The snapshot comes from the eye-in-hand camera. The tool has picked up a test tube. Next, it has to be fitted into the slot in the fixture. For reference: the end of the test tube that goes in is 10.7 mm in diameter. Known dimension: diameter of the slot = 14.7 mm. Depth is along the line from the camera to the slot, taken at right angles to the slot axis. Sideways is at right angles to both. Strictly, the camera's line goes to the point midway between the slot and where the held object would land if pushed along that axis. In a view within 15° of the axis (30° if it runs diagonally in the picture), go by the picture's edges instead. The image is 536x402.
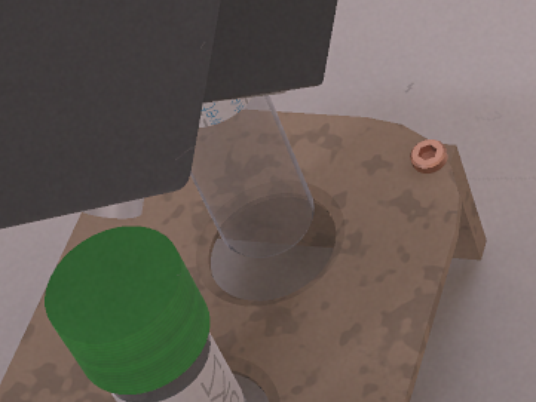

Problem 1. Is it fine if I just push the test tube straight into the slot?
Yes. It's lined up and straight, so slide it straight in.
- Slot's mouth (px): (270, 241)
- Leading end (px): (269, 221)
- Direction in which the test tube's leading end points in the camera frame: [0.12, 0.68, 0.72]
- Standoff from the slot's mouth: 4.7 mm
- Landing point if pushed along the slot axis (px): (280, 245)
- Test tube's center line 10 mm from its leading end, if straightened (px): (243, 166)
